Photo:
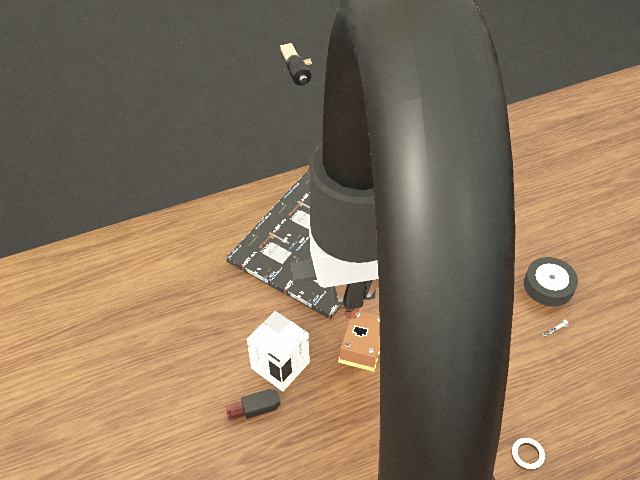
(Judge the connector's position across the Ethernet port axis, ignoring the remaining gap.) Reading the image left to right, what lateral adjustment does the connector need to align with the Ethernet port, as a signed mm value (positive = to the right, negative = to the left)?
+9.5 mm
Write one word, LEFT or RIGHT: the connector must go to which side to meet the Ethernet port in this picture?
RIGHT
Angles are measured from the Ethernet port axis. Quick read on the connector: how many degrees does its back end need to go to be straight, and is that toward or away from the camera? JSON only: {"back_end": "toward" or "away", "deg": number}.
{"back_end": "toward", "deg": 5}
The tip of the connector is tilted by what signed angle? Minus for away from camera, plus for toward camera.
+5°
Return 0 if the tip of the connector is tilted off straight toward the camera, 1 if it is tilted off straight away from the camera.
0
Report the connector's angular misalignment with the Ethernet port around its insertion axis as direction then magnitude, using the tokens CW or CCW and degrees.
CCW 36
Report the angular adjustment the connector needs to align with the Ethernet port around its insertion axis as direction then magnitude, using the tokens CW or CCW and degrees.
CW 36
